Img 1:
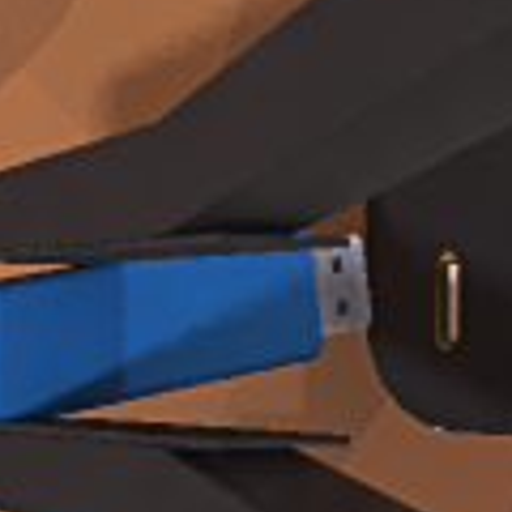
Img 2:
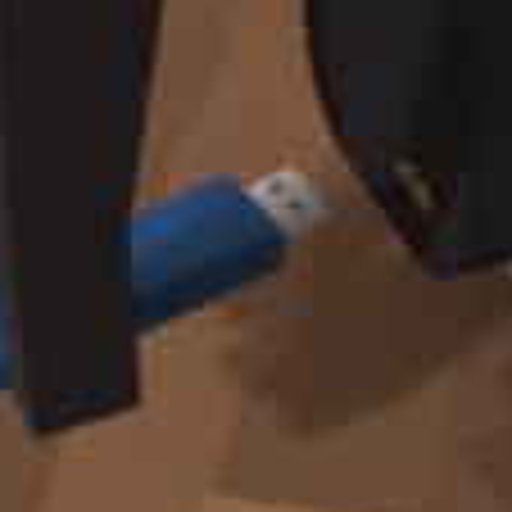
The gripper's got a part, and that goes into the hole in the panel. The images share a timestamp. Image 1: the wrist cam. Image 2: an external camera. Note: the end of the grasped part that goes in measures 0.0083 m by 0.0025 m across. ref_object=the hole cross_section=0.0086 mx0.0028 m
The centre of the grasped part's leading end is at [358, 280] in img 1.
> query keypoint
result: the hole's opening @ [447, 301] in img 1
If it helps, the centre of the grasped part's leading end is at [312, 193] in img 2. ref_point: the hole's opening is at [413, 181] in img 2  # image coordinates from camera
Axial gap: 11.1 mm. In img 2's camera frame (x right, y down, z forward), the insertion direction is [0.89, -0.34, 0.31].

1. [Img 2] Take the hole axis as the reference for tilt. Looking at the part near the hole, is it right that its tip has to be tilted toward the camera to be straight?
Yes
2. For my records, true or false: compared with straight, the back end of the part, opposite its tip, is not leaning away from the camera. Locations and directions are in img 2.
True
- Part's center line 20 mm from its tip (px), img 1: [173, 318]
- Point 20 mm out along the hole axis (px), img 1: [272, 299]
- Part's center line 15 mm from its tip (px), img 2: [191, 249]
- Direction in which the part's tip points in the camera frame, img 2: [0.80, -0.47, 0.38]
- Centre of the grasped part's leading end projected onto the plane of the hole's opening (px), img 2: [406, 165]
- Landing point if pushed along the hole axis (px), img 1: [453, 282]
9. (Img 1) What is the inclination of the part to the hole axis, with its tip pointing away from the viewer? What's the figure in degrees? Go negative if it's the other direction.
-0.6
